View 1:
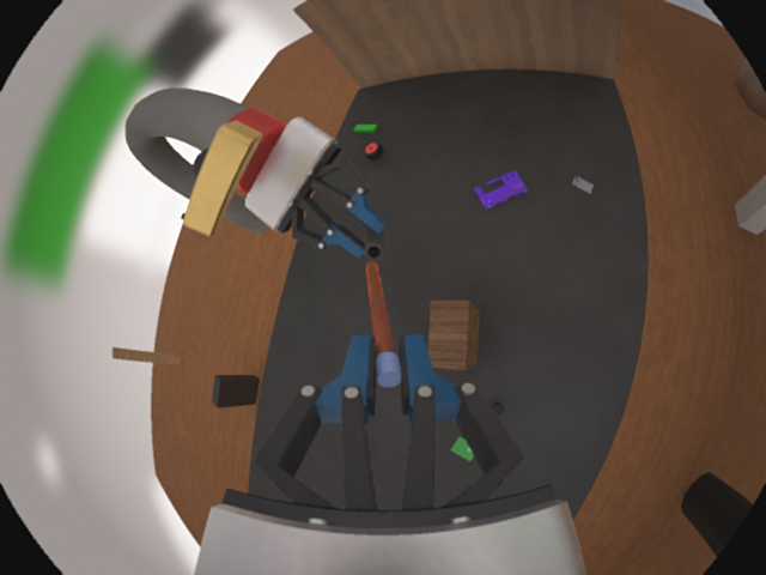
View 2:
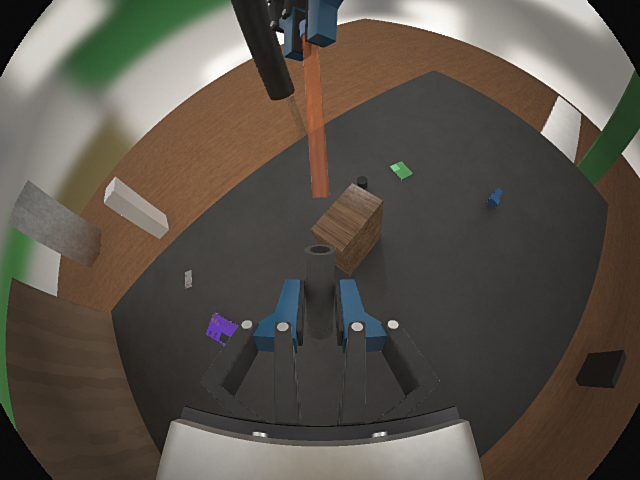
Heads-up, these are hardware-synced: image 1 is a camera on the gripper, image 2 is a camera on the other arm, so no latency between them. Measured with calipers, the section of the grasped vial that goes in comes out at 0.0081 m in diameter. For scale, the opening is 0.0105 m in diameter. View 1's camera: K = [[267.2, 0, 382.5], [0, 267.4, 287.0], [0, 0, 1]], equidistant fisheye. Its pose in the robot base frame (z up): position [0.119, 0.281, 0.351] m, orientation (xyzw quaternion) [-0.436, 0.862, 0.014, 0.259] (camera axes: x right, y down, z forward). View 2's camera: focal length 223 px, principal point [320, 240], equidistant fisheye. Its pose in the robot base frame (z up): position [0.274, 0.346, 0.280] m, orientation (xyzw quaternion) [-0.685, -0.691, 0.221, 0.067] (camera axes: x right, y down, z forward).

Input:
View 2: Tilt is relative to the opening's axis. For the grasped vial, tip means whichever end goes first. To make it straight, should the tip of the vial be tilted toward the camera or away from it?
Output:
The tip should be tilted 5° away from the camera.

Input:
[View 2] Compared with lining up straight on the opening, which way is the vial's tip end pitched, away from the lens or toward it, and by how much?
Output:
Toward the lens, 5°

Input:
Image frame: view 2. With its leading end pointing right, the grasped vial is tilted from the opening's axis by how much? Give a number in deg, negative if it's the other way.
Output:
+4

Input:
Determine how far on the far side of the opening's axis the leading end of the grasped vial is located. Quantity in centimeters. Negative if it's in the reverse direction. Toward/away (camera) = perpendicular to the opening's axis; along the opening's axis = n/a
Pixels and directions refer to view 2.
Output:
-0.05

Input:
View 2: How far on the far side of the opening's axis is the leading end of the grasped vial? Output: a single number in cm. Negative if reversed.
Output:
-0.05
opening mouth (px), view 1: [373, 252]
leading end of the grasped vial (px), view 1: [371, 266]
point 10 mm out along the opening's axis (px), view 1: [373, 257]
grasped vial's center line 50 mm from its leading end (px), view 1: [378, 306]
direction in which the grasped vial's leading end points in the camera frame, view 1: [-0.11, -0.50, 0.86]
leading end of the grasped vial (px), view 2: [320, 197]
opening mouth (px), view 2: [320, 249]
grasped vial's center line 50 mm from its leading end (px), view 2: [314, 97]
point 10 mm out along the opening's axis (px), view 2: [320, 230]
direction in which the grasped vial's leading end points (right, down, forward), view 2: [0.07, 0.97, 0.22]
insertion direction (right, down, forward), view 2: [0.00, 0.95, 0.30]
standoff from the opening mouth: 2.61 cm
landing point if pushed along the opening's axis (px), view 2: [320, 249]
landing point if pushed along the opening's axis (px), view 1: [373, 252]

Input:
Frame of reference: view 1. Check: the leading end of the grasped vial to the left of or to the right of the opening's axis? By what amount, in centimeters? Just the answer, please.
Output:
left, 0.06 cm
